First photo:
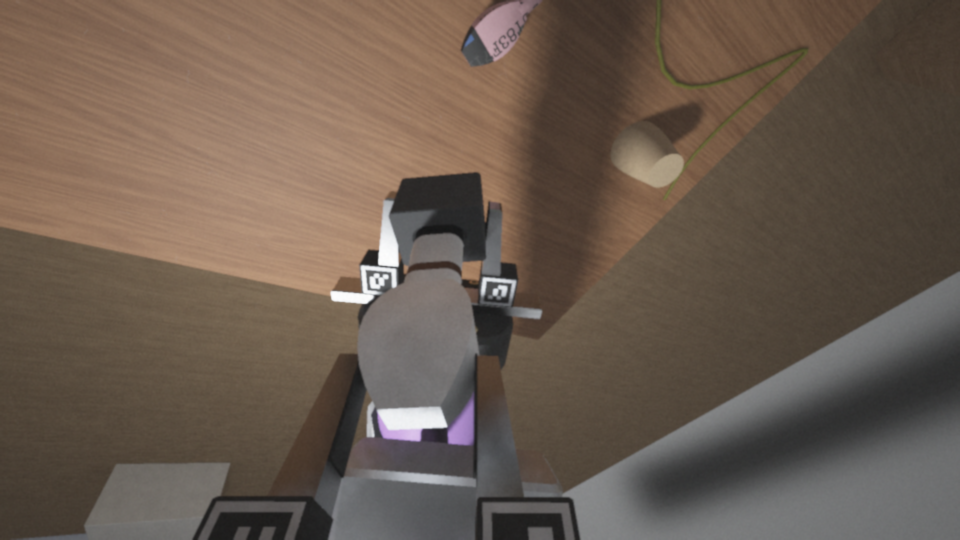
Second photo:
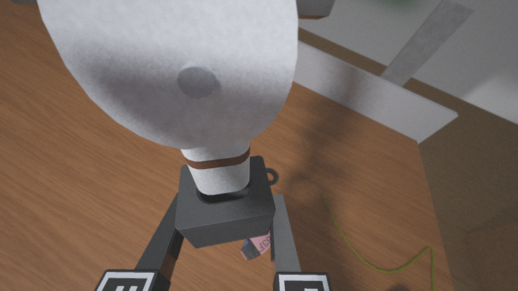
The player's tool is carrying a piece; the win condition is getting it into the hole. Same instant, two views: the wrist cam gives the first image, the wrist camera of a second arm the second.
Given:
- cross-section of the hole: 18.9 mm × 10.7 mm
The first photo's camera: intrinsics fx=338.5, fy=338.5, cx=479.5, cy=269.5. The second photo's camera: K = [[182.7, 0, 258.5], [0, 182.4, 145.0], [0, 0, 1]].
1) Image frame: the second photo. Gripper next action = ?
It's lined up and straight, so push it straight in.
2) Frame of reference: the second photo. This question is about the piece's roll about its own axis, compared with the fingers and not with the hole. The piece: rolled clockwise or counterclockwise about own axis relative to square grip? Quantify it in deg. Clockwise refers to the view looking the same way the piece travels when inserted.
7 deg counterclockwise
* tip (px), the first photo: [438, 245]
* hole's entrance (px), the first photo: [439, 238]
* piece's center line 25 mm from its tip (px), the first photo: [431, 293]
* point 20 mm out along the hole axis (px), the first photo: [434, 274]
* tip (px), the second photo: [223, 180]
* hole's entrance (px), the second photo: [225, 186]
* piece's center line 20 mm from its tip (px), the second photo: [216, 143]
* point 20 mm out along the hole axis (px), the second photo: [218, 153]
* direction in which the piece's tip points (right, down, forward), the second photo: [-0.05, 0.65, 0.75]
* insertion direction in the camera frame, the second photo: [-0.05, 0.65, 0.76]
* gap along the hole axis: 4.2 mm
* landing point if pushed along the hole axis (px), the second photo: [224, 186]
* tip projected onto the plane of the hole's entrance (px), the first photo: [439, 238]
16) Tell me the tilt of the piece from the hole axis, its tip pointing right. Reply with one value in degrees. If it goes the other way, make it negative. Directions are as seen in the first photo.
0
